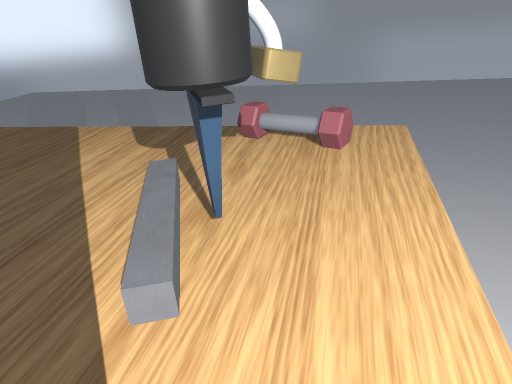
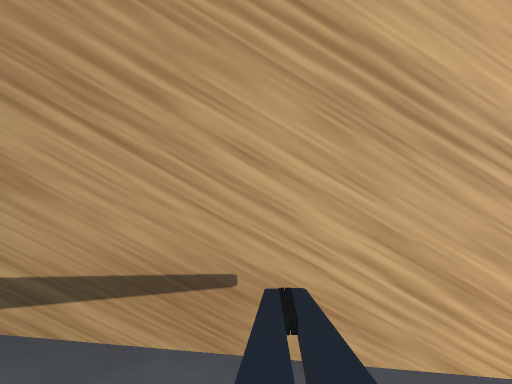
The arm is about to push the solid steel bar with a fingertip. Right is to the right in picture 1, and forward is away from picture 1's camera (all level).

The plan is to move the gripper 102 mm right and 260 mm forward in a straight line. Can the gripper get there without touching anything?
No
